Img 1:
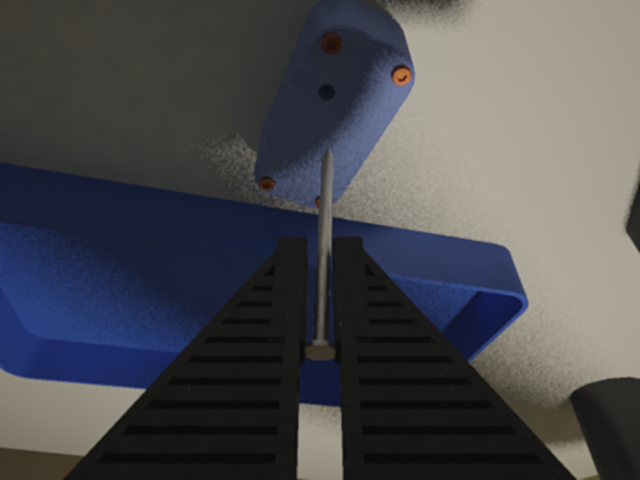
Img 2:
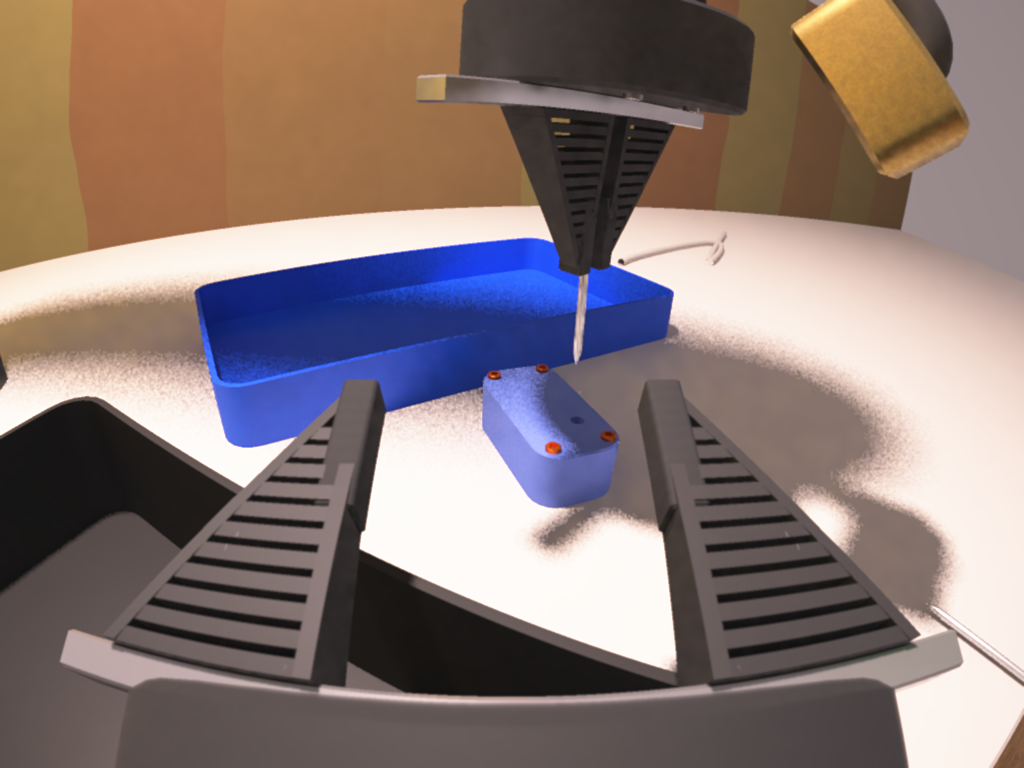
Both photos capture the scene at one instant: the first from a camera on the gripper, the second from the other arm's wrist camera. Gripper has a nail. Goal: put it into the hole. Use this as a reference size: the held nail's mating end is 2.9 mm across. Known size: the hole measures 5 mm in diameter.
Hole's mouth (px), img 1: (326,92)
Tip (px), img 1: (327,146)
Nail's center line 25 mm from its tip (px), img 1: (325,221)
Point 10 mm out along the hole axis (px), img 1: (326,112)
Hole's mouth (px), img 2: (577,420)
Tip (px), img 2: (576,364)
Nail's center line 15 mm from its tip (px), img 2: (580,321)
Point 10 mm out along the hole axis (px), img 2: (580,395)
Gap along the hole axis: 21 mm
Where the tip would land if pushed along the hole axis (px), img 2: (569,416)
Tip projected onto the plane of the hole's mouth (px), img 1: (327,103)
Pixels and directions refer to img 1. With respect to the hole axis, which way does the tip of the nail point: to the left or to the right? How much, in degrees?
Right, 2°
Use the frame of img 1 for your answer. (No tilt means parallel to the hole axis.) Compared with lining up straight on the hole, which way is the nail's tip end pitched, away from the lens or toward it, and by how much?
Toward the lens, 3°
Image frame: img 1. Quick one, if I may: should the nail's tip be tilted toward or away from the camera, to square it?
Away
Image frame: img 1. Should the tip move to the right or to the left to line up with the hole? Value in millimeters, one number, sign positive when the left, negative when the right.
0
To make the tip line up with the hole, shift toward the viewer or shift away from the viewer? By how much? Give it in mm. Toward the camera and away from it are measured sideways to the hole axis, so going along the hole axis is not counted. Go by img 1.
Toward, 3 mm
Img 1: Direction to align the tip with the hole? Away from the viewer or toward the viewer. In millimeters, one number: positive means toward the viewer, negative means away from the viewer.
3
